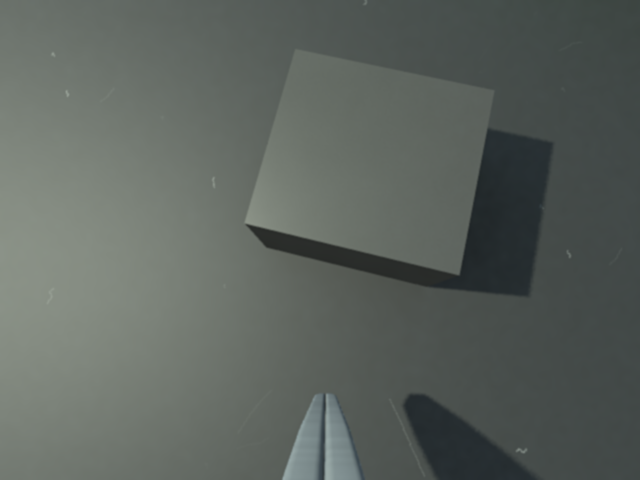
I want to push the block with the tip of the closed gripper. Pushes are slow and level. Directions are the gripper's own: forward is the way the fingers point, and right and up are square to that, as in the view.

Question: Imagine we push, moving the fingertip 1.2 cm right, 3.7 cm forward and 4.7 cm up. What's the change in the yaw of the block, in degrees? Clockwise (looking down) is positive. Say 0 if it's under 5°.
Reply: 0

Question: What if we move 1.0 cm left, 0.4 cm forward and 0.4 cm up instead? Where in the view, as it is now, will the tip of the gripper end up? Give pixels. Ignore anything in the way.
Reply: (295, 376)

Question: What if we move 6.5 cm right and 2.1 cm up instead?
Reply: (558, 345)

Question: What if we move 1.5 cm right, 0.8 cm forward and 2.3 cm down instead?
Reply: (370, 427)

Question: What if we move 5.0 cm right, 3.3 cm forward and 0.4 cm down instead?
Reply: (458, 337)

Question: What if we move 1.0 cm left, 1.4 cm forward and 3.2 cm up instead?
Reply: (293, 284)

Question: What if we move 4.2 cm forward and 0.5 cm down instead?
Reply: (327, 323)

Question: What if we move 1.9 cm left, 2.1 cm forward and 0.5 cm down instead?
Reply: (274, 360)
